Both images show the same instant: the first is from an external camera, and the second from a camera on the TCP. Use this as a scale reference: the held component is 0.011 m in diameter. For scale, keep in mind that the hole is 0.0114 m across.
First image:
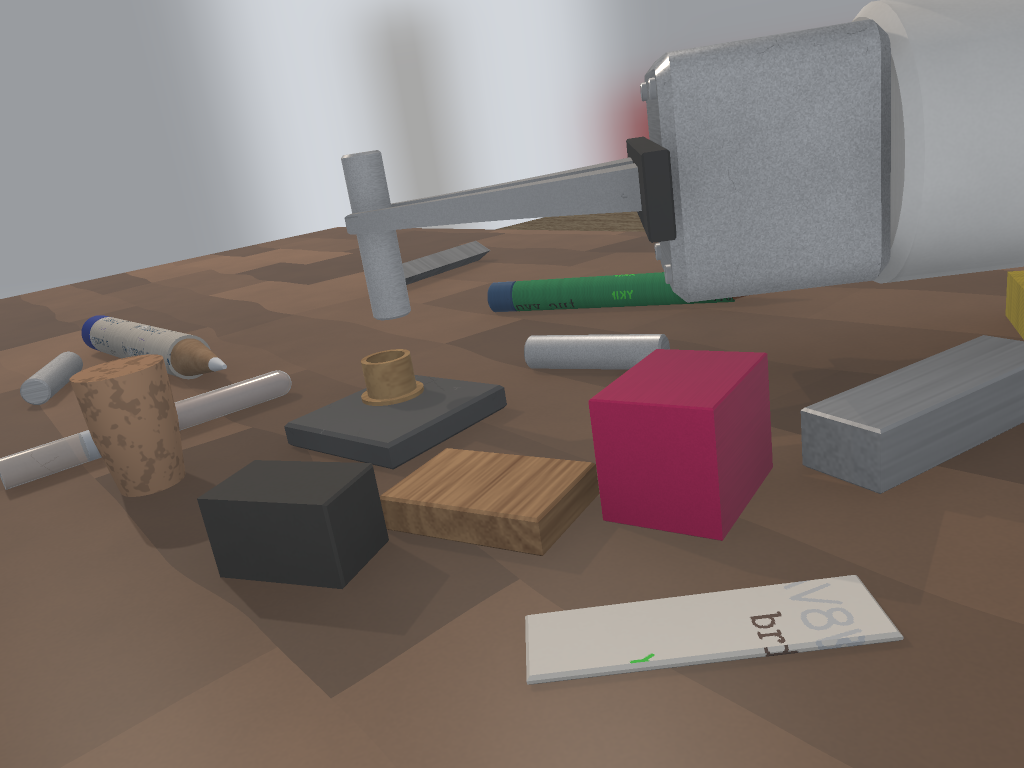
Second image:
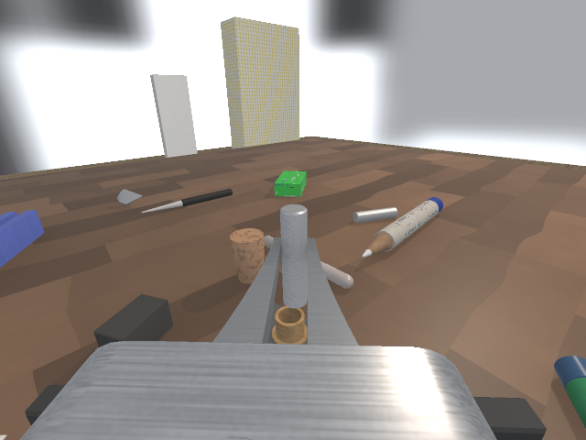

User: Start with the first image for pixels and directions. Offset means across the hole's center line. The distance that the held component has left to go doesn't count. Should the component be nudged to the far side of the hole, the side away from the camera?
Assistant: No
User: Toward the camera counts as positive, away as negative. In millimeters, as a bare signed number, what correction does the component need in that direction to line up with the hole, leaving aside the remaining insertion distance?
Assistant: 1.7
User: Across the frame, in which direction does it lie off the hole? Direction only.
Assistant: right
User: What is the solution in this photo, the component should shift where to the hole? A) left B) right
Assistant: A
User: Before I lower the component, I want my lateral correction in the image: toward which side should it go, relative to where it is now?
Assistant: The left.
